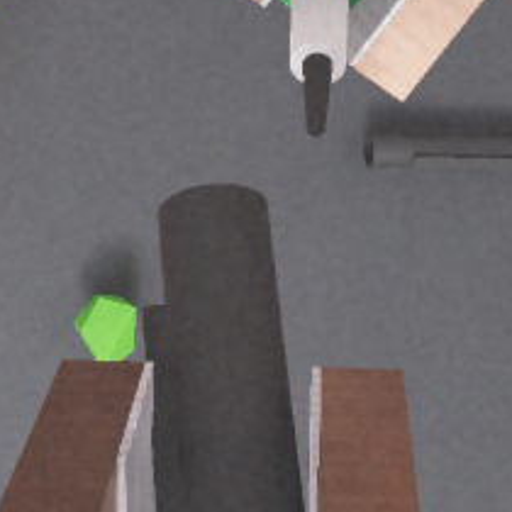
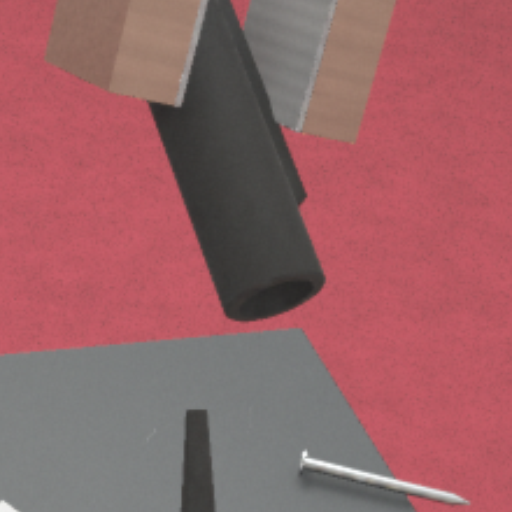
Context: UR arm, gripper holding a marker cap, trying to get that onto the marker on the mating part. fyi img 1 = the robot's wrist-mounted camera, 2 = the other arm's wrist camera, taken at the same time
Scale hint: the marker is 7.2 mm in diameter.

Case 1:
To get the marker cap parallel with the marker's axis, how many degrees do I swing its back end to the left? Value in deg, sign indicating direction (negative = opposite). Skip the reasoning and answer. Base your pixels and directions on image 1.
10
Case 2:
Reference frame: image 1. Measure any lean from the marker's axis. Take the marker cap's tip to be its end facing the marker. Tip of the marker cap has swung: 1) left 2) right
1
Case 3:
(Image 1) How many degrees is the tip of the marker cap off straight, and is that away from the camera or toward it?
18°, toward the camera
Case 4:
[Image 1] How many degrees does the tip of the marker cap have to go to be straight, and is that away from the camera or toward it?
18°, away from the camera
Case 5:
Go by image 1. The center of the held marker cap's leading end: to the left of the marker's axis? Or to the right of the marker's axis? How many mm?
Left, 10 mm
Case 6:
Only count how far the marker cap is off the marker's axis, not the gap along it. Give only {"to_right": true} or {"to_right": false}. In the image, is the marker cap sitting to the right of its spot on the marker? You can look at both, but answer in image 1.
{"to_right": false}
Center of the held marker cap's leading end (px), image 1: (212,207)
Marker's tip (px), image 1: (315,129)
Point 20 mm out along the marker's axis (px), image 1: (310,264)
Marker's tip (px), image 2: (196,410)
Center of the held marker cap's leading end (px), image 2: (276,298)
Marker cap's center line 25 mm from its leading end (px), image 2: (201,99)
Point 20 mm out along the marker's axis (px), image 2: (193,215)
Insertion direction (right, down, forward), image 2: [0.03, 0.99, -0.14]
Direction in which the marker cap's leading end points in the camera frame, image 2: [0.35, 0.90, -0.27]
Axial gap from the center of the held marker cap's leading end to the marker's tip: 12 mm
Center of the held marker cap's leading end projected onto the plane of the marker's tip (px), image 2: (279,414)
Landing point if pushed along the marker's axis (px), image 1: (221,126)
